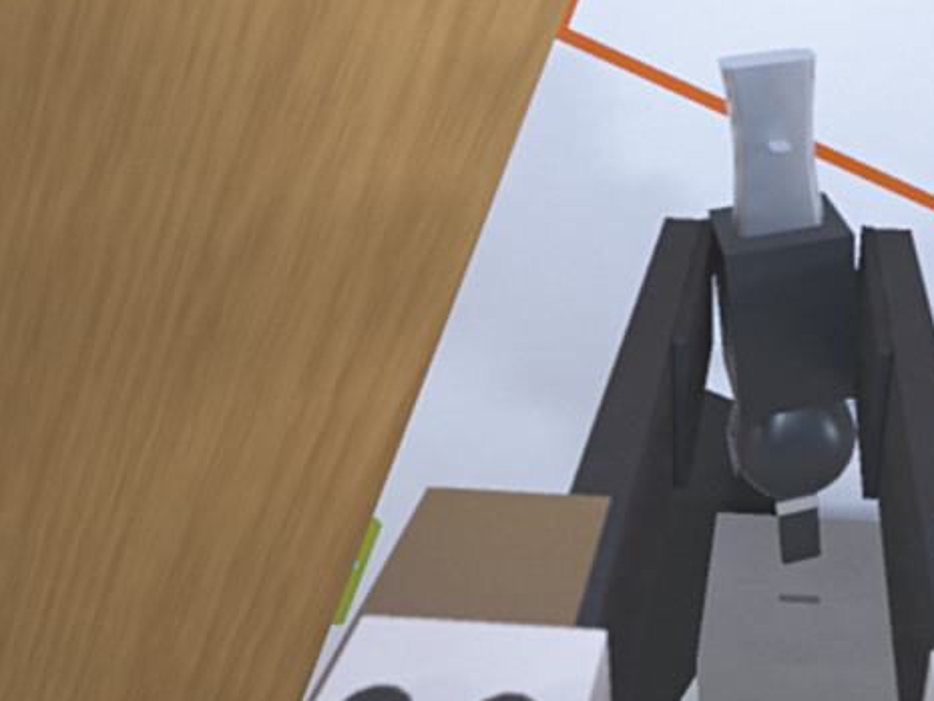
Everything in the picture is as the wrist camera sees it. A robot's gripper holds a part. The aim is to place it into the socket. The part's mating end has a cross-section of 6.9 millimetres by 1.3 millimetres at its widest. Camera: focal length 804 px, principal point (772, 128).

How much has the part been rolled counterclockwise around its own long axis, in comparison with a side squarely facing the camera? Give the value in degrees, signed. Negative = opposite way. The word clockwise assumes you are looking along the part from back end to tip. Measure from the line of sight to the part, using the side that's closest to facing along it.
+11
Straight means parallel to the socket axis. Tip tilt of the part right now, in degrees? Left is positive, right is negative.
-5°
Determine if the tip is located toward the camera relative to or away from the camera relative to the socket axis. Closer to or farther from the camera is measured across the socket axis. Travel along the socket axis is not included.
Toward
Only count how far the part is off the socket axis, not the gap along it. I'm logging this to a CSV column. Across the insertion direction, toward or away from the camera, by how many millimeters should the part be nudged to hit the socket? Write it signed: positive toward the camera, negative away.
-1
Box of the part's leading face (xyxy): [781, 550, 820, 564]
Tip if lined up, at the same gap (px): (802, 550)
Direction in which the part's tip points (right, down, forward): [0.06, 0.94, 0.34]
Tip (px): (801, 557)
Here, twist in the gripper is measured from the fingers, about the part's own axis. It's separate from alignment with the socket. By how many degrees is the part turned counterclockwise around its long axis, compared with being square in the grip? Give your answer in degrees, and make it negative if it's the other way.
+15
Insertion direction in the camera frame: [-0.03, 0.94, 0.33]
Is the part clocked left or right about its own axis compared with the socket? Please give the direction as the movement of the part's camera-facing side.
Right
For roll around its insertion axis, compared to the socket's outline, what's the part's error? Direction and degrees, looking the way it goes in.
Counterclockwise 15°
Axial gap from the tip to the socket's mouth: 11 mm
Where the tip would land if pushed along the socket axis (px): (798, 606)
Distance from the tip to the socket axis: 1 mm
